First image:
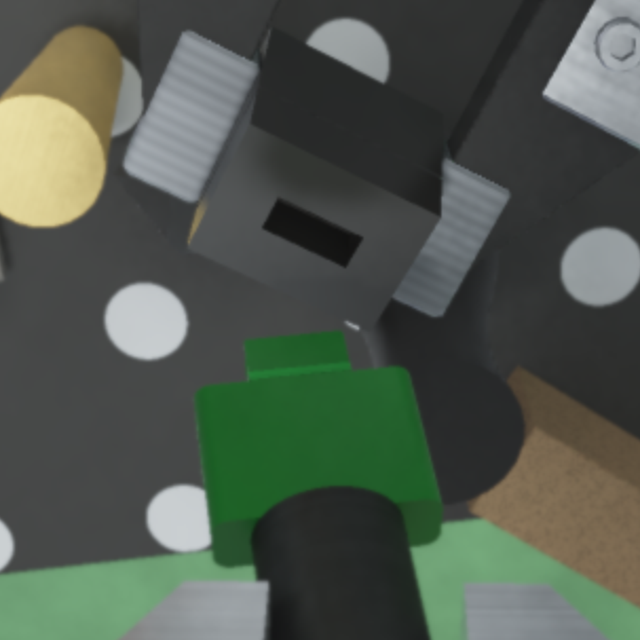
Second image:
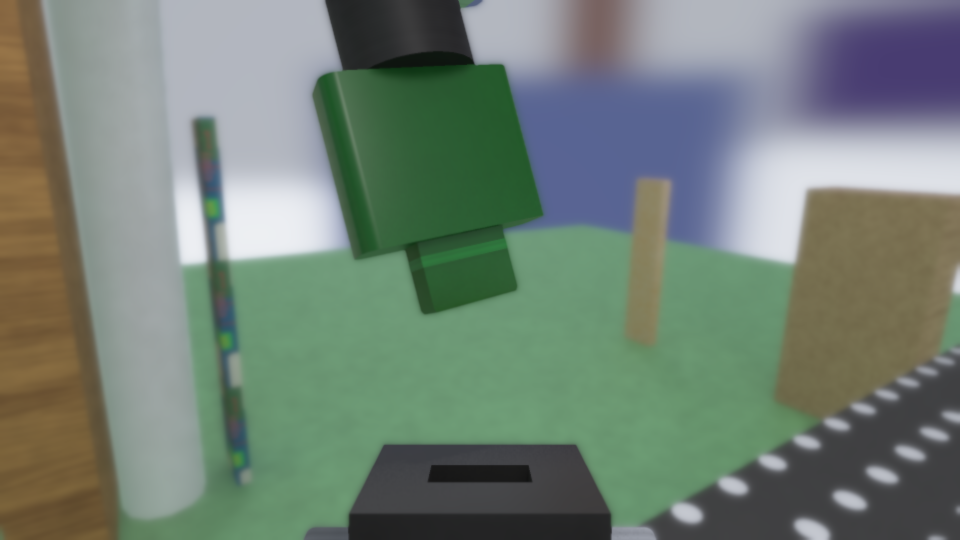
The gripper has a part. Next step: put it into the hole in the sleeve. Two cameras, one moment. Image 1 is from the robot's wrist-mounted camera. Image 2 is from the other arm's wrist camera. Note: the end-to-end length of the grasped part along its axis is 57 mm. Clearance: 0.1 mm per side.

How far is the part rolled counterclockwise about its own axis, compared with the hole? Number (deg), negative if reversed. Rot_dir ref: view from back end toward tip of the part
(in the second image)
27
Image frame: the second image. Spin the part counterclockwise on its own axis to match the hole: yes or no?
no
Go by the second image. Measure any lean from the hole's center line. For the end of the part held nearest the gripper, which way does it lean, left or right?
left
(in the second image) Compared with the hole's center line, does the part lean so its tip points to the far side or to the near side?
near side
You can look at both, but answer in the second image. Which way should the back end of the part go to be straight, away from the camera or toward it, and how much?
Toward the camera, 3 degrees.
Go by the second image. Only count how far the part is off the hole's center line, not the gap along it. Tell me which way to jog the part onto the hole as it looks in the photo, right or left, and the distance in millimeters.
Right, 1 millimeter
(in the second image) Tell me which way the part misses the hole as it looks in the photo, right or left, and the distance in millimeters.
Left, 1 millimeter
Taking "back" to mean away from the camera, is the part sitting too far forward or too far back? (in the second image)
too far back
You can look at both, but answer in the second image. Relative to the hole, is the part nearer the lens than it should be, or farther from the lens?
Farther
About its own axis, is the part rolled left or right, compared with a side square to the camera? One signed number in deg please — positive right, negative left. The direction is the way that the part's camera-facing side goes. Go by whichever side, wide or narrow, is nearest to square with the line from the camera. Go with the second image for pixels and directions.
25
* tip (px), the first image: (293, 349)
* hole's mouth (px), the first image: (312, 233)
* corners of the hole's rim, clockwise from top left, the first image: (278, 196), (363, 237), (345, 268), (261, 228)
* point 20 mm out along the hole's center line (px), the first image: (296, 342)
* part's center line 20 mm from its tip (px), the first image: (322, 505)
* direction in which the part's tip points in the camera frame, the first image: [-0.16, -0.76, 0.64]
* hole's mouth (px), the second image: (479, 473)
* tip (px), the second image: (470, 303)
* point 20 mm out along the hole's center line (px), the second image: (479, 263)
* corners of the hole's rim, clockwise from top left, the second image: (431, 464), (528, 464), (532, 482), (427, 482)
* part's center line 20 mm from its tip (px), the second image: (421, 112)
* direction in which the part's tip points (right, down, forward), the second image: [0.25, 0.97, -0.02]
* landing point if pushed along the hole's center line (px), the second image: (470, 459)
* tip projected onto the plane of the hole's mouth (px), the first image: (306, 262)
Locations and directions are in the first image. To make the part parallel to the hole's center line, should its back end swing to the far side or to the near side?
near side
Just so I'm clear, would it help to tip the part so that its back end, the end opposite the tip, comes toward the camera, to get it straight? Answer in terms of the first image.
Yes
